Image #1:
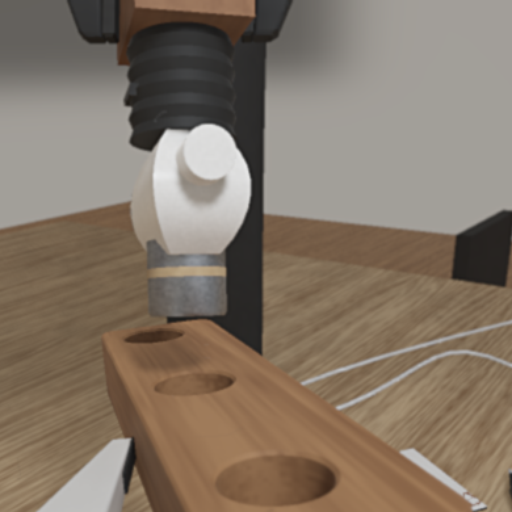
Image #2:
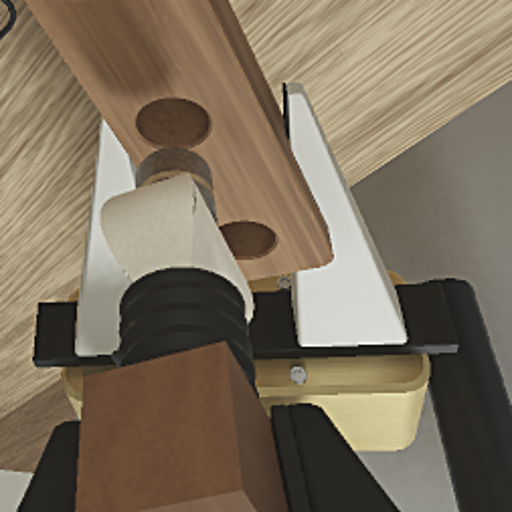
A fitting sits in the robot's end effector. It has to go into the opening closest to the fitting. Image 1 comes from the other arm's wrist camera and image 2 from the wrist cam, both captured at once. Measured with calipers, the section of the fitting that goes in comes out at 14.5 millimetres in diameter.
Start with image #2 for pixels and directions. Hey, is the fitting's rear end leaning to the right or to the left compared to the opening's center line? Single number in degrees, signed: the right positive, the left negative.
2
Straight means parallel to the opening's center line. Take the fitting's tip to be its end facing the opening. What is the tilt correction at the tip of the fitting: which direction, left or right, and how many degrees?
Right, 2°
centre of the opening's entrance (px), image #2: (172, 125)
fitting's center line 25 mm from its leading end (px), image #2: (179, 276)
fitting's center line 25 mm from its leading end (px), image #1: (184, 180)
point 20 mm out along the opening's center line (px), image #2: (174, 206)
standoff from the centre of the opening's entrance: 12.9 mm
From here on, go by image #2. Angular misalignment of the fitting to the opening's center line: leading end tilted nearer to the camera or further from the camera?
further
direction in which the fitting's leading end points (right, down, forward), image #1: [0.03, 1.00, 0.04]
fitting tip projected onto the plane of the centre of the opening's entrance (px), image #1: (193, 381)
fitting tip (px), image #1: (187, 315)
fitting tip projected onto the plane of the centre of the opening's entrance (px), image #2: (172, 124)
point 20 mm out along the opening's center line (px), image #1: (184, 278)
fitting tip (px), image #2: (173, 175)
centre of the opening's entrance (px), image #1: (193, 381)
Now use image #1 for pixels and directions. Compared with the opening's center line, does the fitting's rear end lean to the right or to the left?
right
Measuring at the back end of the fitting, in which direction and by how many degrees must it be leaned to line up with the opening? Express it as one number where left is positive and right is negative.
+3°
